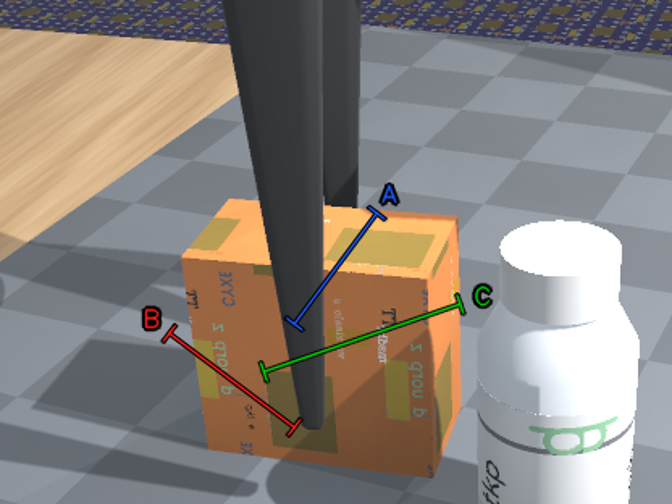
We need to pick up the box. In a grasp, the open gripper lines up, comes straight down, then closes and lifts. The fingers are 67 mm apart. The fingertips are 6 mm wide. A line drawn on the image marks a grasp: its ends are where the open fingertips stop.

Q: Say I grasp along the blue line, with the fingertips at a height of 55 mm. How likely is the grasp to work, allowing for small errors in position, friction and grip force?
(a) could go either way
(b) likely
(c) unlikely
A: b
